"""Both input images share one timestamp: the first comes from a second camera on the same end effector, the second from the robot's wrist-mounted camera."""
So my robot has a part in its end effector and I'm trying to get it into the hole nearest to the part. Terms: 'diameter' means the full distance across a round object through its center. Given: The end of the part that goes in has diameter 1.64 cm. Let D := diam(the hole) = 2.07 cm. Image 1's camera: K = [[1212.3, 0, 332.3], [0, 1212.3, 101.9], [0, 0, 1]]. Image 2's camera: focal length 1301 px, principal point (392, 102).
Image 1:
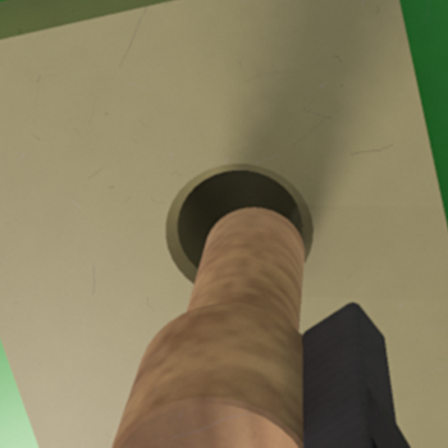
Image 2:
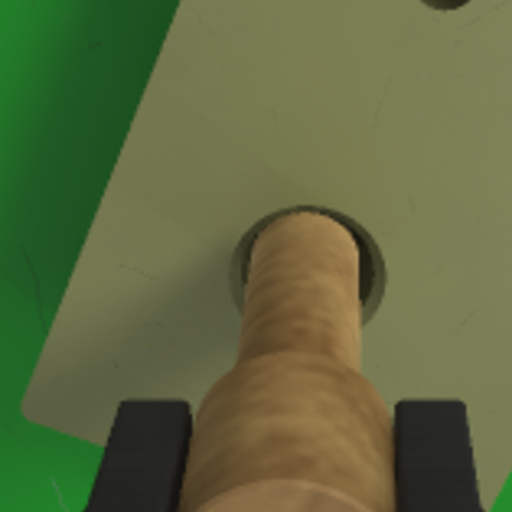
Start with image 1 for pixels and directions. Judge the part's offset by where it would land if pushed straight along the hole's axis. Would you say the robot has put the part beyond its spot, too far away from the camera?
Yes
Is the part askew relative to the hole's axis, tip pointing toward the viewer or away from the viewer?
away
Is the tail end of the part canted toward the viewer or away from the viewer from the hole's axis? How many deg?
toward, 2.5°
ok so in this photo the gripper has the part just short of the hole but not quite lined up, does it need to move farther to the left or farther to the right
farther to the left
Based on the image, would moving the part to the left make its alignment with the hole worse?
No
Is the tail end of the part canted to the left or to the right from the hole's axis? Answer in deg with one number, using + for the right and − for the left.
-2.4
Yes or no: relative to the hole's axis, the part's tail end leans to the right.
no
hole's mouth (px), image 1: (239, 232)
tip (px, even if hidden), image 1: (255, 251)
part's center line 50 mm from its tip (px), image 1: (227, 405)
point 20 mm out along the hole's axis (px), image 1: (233, 288)
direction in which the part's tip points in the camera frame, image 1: [0.01, -0.27, 0.96]
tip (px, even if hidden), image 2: (305, 256)
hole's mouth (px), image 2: (307, 278)
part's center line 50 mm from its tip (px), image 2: (291, 459)
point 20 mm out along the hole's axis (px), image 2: (302, 341)
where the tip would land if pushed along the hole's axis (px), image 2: (305, 254)
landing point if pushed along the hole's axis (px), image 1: (255, 249)
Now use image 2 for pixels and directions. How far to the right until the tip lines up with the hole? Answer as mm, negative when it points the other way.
0.6
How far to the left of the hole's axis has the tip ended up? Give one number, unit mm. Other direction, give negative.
0.6
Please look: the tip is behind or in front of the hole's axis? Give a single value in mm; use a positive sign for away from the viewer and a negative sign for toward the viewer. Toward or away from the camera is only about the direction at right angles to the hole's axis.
-4.0
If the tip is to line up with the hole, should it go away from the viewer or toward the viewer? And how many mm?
away, 4.0 mm
